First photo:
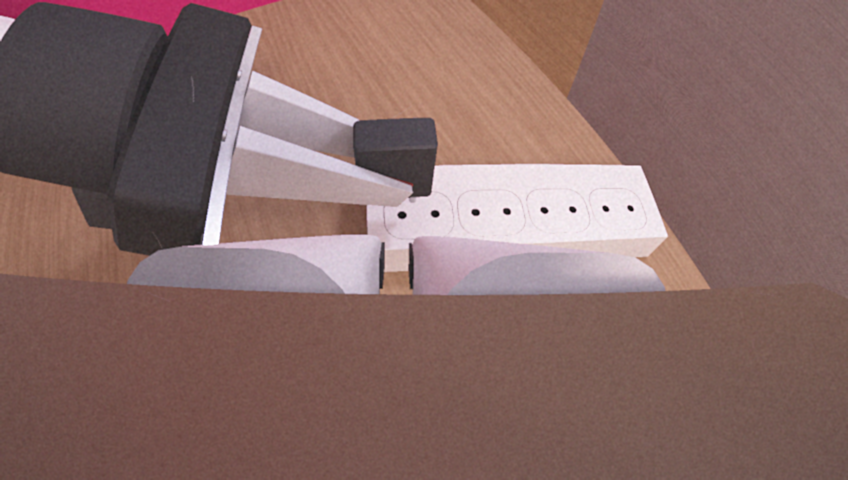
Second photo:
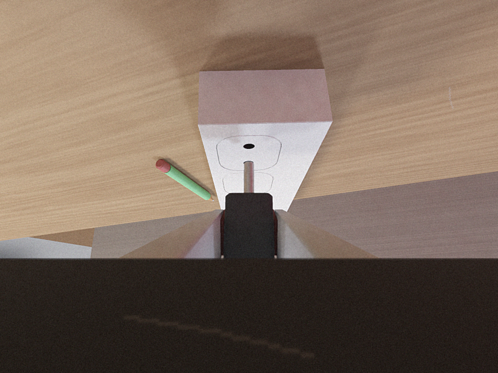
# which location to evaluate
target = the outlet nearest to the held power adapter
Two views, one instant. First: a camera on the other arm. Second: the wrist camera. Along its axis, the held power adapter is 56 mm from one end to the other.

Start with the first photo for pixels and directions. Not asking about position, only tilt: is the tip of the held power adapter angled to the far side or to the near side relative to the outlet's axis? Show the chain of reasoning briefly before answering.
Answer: If it were straight, the held power adapter would be seen about 34° from end-on
It's seen about 32° from end-on
Its rear end leans 34 - 32 = 2° to the near side, so its tip points to the far side
=> Far side
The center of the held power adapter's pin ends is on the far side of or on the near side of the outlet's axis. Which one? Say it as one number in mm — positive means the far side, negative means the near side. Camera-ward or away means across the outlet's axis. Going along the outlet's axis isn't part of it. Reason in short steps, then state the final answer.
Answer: The first photo: tip at (394, 201), outlet at (418, 214)
The second photo: tip at (249, 172), outlet at (248, 155)
Let g be the gap along the axis, d the offset away from the first photo's camera, and s the offset to the right in the first photo
s ≈ -13.5 mm
In the first photo it looks 6.1 mm out along the axis: 0.54 g + 0.84 d + 0.04 s = 6.1
In the second photo it looks 7.6 mm out along the axis: 0.89 g + 0.06 d + 0.45 s = 7.6
Solving: g = 15.5 mm, d = -2.1 mm
=> -2.1
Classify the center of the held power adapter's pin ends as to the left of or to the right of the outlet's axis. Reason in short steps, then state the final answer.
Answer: Tip at (394, 201), outlet at (418, 214)
Gap along the axis ≈ 15.4 mm
Pushed straight in, it lands at (394, 216)
Its miss has a component of 23.7 px left
Scale that way ≈ 1.75 px/mm
Offset = 23.7 / 1.75 = 13.5 mm
=> Left
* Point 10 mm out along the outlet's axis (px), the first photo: (419, 204)
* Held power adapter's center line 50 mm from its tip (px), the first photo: (394, 141)
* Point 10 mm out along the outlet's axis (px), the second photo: (249, 172)
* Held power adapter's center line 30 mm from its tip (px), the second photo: (249, 237)
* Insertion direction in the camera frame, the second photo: [-0.04, -0.94, 0.35]
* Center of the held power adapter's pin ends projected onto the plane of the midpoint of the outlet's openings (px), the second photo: (247, 142)
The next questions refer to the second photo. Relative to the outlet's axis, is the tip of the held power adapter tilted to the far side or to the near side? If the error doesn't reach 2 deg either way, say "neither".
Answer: neither
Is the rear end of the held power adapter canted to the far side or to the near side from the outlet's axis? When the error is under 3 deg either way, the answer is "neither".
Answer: neither
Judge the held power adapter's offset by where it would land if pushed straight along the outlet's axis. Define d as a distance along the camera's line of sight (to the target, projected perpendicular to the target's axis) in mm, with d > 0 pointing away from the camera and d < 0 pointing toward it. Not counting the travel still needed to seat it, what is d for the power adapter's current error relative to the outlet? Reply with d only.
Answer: -13.6
